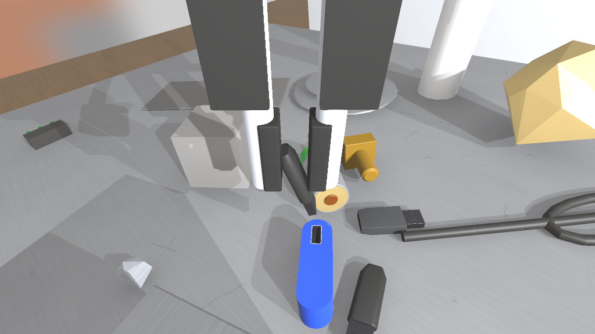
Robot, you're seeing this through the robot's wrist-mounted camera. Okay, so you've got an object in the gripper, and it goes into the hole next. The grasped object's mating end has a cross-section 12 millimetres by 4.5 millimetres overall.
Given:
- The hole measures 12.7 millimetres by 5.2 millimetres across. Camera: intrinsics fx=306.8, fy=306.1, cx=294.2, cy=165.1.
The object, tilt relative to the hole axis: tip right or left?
Right
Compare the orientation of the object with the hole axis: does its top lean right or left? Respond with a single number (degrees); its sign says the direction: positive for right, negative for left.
-14
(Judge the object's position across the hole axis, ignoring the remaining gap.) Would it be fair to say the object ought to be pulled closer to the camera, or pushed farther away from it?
pulled
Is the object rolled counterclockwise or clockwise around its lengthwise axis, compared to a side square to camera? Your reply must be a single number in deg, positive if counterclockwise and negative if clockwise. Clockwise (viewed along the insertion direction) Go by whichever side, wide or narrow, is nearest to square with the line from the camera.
-18
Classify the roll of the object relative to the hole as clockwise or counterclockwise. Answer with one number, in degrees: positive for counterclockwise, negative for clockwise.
4
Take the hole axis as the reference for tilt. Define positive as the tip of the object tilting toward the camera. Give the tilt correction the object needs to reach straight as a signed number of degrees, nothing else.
6
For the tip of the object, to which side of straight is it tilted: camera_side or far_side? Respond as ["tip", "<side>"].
["tip", "far_side"]
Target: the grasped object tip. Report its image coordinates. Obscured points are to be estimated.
[312, 206]
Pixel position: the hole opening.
[316, 234]
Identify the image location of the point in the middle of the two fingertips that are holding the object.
[294, 181]
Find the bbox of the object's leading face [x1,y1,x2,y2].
[308, 197, 316, 216]
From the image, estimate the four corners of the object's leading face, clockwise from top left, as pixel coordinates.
[308, 199], [315, 197], [316, 214], [308, 216]
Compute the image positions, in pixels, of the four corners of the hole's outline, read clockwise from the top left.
[312, 225], [321, 225], [320, 243], [311, 243]
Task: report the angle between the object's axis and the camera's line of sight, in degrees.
40°
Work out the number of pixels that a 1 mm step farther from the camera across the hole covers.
1.4
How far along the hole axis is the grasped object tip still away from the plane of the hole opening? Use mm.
13.8 mm
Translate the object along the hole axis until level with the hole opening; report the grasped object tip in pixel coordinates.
[313, 223]
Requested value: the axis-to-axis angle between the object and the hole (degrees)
15°
